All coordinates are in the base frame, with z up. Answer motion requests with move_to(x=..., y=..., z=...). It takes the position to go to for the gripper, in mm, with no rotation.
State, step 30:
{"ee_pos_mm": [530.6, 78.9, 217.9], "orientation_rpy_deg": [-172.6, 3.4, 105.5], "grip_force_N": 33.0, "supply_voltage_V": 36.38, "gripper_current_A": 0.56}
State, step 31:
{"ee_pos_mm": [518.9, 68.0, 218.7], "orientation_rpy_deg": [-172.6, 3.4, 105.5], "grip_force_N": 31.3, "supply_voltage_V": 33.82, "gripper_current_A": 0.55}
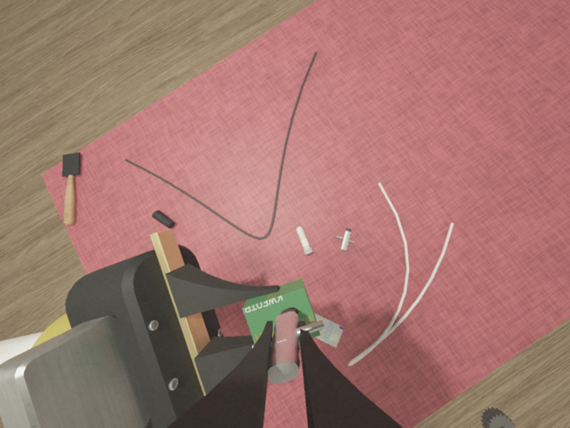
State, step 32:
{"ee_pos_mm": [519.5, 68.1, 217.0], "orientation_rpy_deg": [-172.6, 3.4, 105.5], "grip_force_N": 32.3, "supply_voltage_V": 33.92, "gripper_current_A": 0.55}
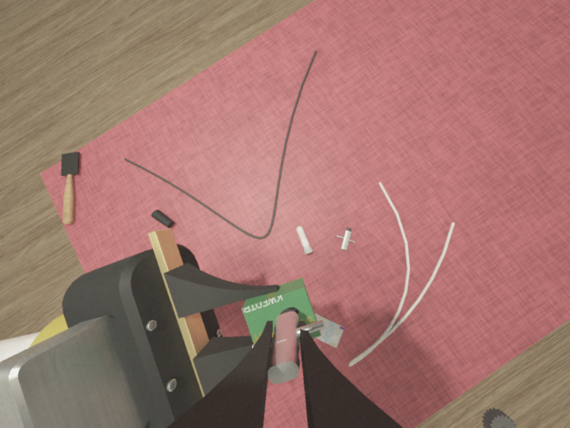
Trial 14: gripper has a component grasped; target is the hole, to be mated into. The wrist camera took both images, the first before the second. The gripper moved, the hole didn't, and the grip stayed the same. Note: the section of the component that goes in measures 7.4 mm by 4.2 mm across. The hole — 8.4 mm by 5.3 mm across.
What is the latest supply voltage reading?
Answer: 33.92 V
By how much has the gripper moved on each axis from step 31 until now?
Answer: [0.6, 0.1, -1.7]
